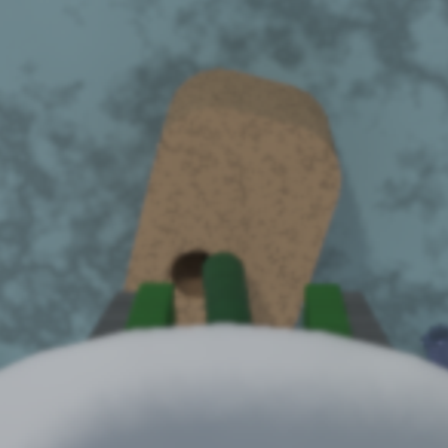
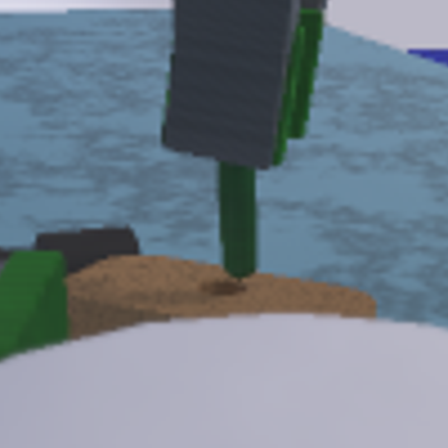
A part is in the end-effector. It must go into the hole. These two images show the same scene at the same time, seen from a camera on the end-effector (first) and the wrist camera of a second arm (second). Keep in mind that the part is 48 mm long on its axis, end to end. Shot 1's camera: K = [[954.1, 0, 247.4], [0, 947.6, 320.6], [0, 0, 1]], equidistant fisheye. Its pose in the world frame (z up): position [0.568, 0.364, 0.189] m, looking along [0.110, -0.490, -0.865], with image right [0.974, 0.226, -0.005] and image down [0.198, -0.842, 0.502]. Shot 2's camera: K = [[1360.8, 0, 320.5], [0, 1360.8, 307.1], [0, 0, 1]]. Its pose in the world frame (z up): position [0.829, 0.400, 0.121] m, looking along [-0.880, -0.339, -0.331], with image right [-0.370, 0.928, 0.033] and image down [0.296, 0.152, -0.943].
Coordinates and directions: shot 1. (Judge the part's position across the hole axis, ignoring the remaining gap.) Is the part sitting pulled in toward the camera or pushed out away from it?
Pulled in toward the camera, 5.6 mm.
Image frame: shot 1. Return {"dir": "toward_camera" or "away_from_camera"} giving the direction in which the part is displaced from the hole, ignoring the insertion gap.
{"dir": "toward_camera"}
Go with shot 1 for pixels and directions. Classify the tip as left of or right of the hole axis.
Right
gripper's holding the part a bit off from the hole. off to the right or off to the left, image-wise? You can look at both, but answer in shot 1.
to the right
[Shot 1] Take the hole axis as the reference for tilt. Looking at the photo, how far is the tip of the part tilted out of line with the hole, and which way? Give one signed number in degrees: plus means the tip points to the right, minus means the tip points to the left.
-5°
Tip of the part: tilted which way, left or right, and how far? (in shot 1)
5° to the left
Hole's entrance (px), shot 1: (196, 276)
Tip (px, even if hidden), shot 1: (222, 262)
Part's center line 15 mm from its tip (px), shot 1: (227, 304)
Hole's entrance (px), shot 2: (222, 286)
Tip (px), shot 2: (240, 277)
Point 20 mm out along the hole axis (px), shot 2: (222, 196)
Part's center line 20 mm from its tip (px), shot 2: (236, 187)
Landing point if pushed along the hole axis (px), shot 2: (240, 295)
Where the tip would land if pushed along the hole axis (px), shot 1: (223, 252)
